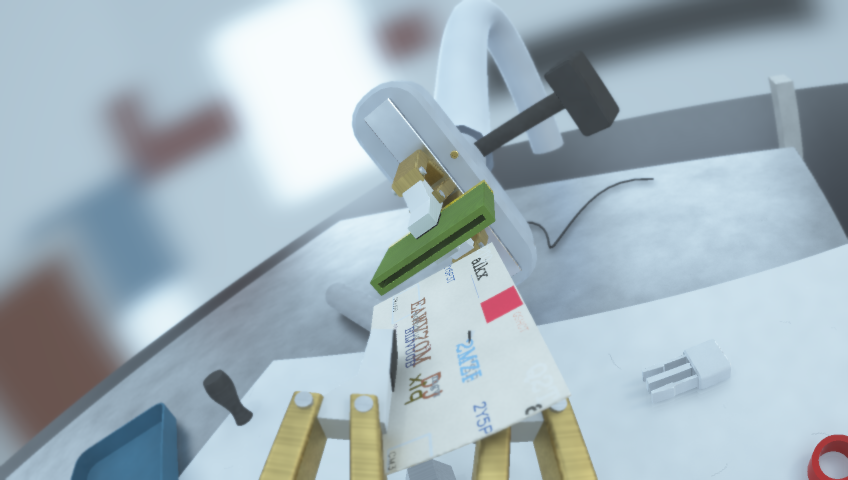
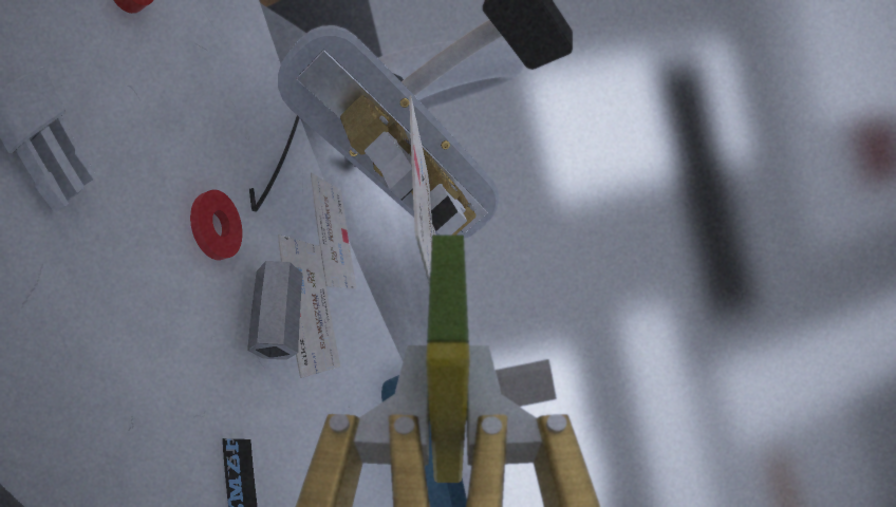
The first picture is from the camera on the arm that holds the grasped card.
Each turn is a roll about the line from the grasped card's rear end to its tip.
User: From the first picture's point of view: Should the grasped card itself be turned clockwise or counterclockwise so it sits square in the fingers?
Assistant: Clockwise

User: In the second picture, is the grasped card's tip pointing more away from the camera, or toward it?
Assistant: Toward
